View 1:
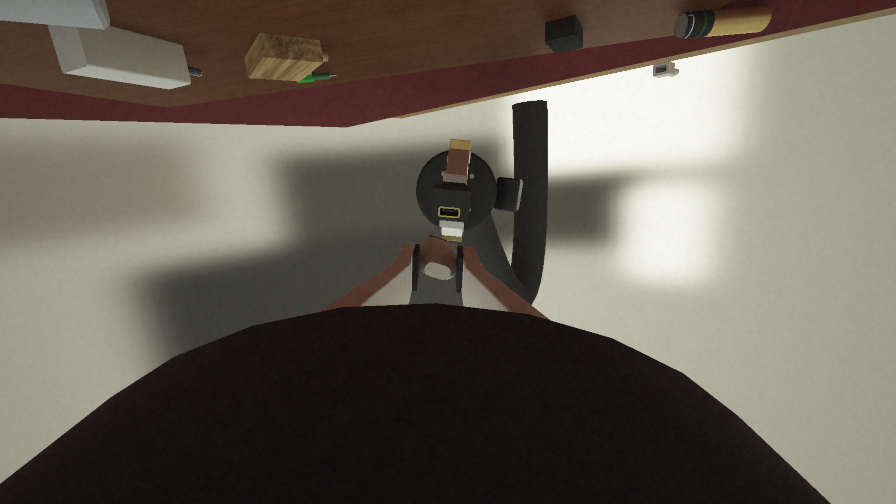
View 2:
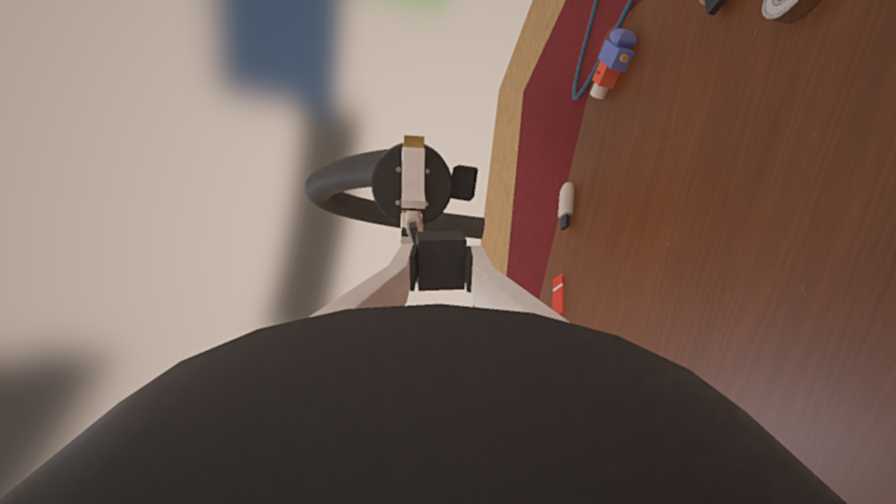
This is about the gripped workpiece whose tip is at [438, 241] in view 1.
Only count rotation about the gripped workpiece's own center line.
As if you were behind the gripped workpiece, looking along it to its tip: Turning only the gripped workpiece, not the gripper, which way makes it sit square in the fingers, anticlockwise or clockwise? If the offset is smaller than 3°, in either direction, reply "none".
anticlockwise
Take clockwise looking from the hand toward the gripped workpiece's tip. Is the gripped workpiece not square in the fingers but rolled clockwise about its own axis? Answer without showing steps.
yes
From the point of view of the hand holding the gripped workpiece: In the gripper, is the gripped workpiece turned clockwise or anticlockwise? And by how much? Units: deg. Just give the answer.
16.0° clockwise
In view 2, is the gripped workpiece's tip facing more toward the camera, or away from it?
toward
